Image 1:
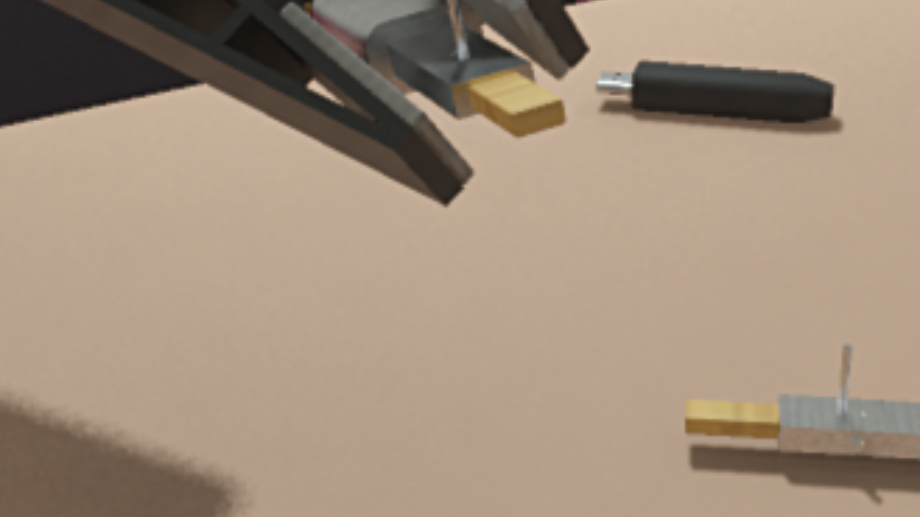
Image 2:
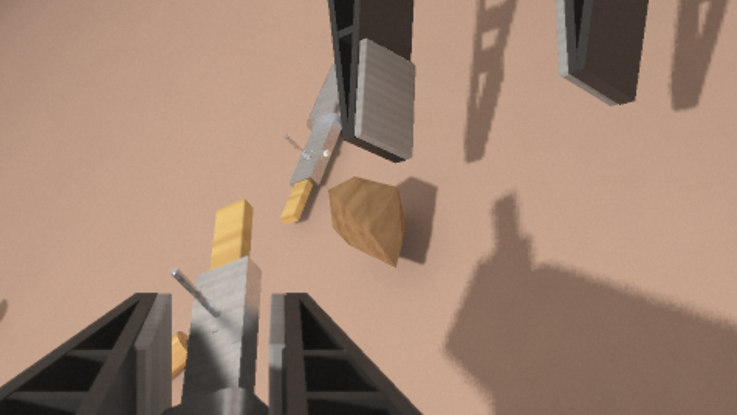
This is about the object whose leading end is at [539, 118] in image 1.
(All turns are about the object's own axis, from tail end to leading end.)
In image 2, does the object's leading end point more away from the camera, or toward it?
away

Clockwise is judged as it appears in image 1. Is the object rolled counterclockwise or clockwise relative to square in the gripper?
clockwise
